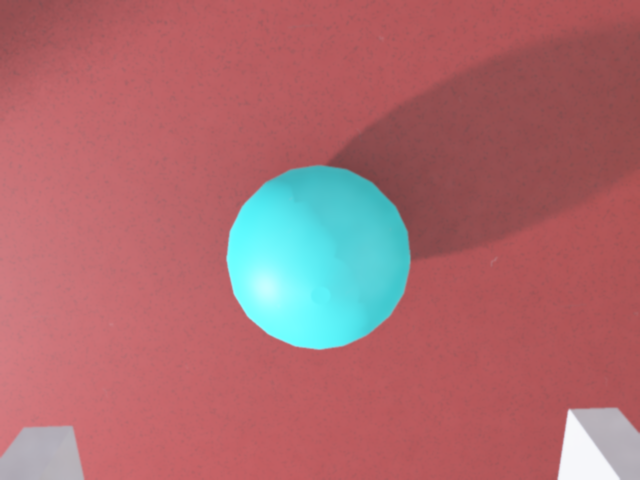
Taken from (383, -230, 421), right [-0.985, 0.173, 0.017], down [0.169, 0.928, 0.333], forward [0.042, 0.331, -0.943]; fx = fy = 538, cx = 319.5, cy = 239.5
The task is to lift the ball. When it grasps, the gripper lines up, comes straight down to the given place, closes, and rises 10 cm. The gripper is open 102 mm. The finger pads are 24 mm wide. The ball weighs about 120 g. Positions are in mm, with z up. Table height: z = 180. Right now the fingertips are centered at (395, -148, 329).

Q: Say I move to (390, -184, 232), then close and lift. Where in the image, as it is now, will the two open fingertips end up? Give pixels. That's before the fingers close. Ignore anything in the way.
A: (173, 191) and (456, 183)

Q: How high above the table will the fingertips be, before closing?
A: 52 mm

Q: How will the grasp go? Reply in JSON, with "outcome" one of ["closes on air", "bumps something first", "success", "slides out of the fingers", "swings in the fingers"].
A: {"outcome": "slides out of the fingers"}

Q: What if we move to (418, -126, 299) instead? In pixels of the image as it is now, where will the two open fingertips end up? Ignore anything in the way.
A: (71, 465) and (434, 453)

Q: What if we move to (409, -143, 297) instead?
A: (86, 406) and (459, 393)
